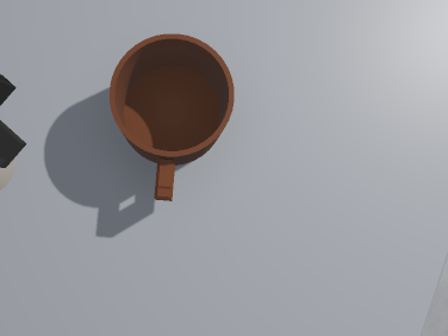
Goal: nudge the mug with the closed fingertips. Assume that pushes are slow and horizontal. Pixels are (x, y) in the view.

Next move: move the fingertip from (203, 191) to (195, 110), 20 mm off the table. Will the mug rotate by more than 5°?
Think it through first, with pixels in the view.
In the view, it goes mostly up.
The center of mass is at (171, 114).
The push's line passes right of the center of mass.
Pushing up, right of the center of mass, turns it counterclockwise.
Answer: Yes
